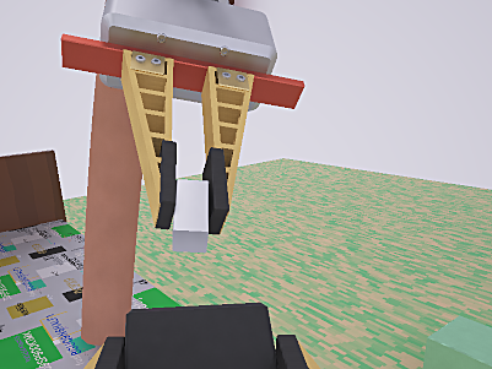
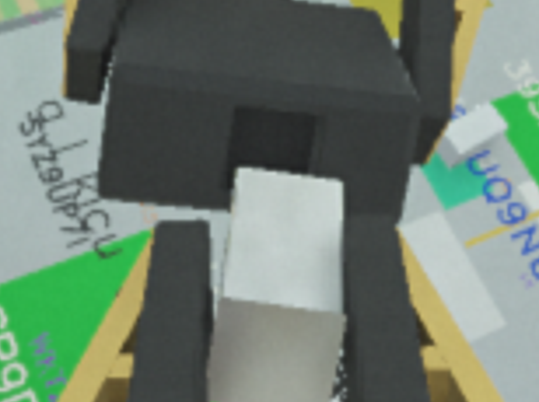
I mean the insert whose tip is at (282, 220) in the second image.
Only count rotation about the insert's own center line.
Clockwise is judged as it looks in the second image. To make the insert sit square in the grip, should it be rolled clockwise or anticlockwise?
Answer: Anticlockwise
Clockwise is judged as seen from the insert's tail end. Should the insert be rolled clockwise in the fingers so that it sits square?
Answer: No
